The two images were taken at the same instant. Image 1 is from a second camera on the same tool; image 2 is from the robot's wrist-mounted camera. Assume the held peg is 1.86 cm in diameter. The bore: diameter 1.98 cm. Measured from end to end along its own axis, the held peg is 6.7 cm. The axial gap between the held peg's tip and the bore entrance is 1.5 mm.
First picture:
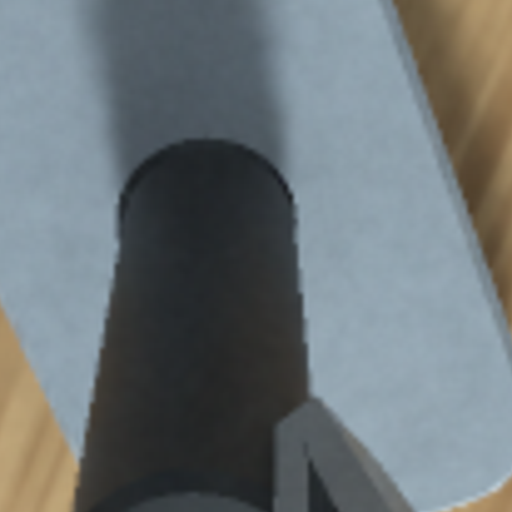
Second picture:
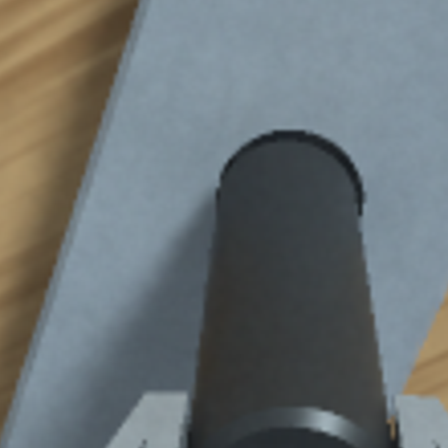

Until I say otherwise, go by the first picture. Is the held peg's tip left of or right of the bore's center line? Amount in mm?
Right, 0.3 mm
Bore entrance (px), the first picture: [206, 224]
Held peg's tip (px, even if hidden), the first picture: [209, 226]
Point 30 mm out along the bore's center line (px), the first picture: [202, 345]
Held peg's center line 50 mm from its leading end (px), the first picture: [199, 466]
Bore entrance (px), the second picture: [290, 199]
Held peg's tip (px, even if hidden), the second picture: [286, 203]
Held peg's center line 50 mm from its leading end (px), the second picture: [289, 402]
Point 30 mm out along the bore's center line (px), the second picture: [290, 301]
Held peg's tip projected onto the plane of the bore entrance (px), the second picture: [286, 199]
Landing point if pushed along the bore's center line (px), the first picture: [209, 221]
